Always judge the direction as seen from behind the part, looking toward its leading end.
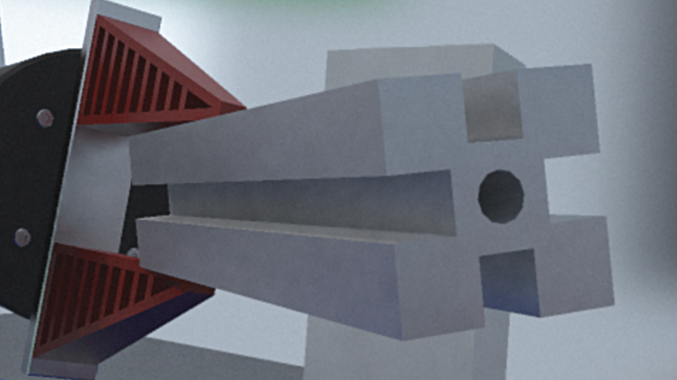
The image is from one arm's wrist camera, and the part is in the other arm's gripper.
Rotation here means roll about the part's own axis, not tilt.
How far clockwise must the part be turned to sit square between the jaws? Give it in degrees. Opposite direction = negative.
-16
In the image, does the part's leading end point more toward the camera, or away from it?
toward
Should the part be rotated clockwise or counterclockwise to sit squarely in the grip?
counterclockwise
